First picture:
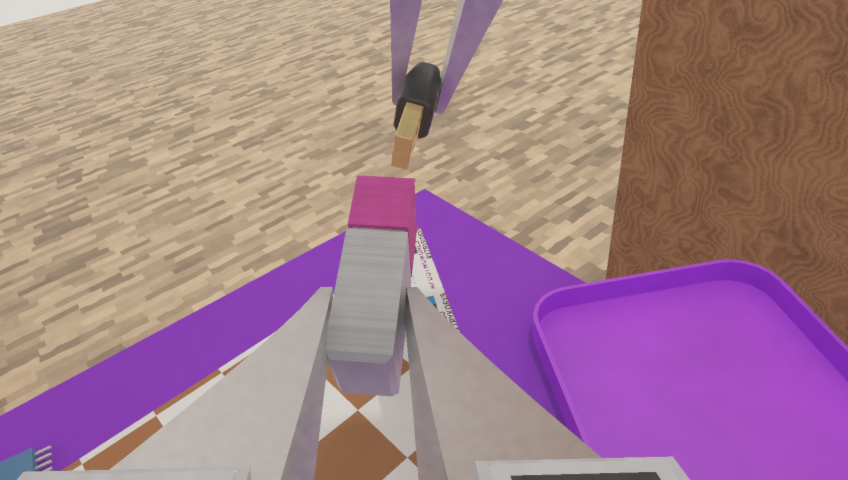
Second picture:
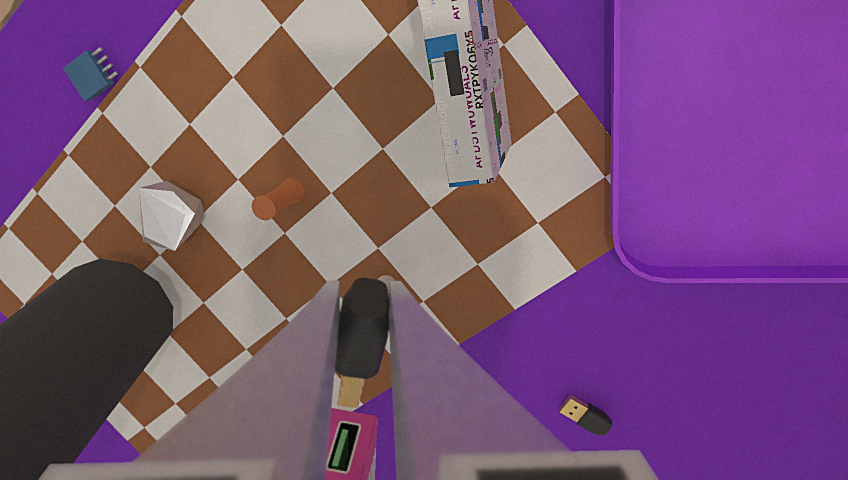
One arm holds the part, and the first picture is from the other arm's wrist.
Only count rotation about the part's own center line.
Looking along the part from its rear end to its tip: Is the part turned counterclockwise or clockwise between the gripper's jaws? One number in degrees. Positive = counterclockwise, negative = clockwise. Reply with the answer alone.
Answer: -3
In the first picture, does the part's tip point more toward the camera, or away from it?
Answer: toward
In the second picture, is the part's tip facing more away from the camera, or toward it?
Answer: away
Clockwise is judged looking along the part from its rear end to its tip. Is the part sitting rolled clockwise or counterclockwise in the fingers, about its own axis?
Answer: clockwise
